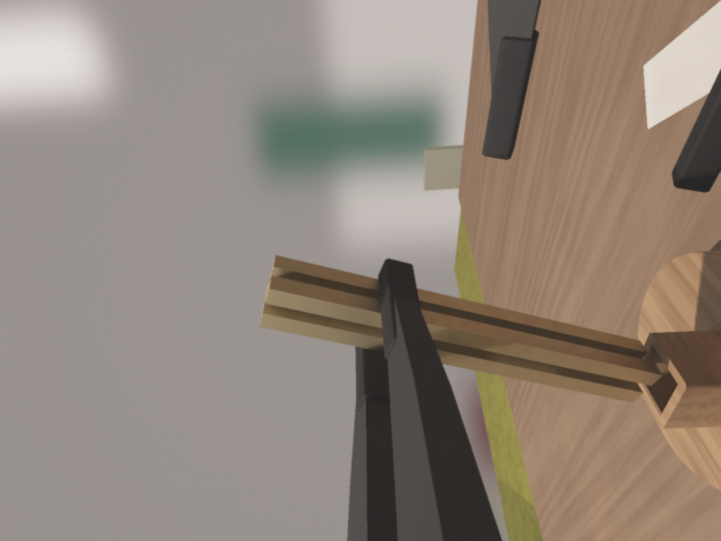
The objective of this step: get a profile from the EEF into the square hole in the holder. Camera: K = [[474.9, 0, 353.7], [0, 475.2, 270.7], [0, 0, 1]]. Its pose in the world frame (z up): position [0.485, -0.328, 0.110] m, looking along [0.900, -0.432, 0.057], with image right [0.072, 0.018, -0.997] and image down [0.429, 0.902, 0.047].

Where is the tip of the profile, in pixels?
(636, 371)
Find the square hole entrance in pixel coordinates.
(656, 380)
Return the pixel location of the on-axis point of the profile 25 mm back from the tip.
(573, 357)
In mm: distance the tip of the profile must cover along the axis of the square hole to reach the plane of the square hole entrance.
4 mm
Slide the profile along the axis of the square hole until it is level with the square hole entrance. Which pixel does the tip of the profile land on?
(649, 370)
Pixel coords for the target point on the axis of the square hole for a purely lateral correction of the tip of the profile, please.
(642, 380)
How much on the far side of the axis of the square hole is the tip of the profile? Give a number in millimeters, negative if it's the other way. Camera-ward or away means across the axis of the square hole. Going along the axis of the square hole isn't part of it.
3
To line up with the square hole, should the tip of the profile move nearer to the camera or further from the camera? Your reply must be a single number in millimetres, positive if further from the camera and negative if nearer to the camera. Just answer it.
-3
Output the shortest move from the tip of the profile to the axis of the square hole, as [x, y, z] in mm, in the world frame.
[-2.1, 3.6, 0.0]
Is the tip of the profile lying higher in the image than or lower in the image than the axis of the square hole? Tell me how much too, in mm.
3 mm higher
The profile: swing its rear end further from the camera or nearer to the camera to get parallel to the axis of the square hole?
Further
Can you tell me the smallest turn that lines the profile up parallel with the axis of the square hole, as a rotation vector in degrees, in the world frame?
[-8, 20, 0]
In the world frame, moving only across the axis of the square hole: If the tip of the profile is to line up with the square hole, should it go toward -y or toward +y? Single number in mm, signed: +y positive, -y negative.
4
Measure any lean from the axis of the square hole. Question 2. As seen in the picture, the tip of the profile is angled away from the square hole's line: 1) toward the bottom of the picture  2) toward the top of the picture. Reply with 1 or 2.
1
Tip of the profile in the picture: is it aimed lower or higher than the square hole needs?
lower
